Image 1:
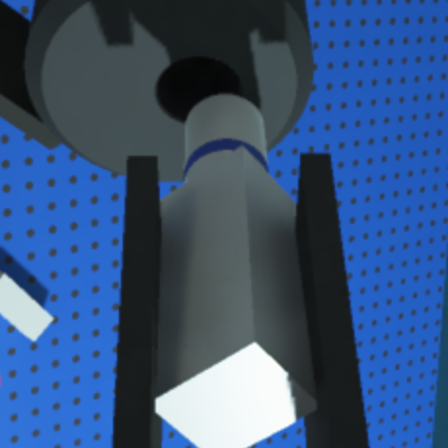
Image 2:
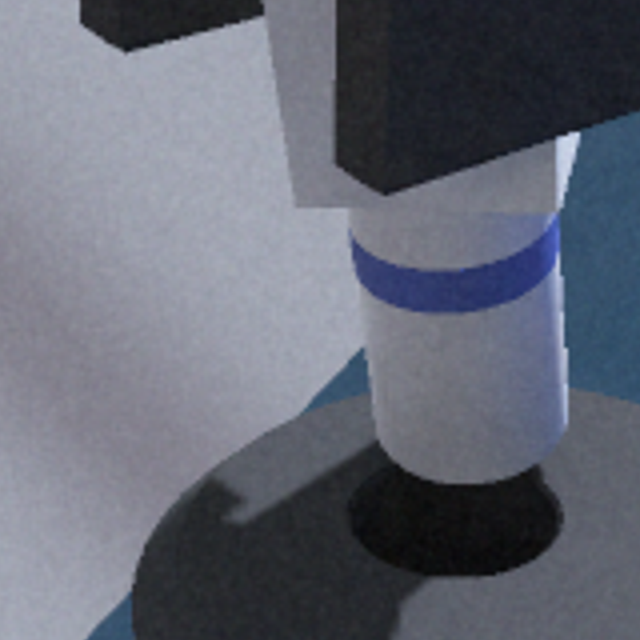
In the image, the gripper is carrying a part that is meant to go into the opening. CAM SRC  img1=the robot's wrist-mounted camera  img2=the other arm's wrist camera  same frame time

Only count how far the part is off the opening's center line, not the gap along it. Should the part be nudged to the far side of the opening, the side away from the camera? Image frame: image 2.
No
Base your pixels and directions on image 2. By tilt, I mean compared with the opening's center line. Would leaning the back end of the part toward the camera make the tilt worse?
Yes
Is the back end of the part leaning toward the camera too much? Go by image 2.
Yes
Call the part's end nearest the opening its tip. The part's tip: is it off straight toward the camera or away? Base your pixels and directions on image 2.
Away, by 6°.
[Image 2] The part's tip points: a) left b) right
b
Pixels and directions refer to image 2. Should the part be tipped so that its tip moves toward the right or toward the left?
Its tip should move toward the left.
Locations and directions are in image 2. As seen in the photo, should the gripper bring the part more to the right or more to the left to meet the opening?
It should bring it more to the left.
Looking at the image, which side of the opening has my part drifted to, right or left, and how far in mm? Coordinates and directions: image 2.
Right, 0.8 mm
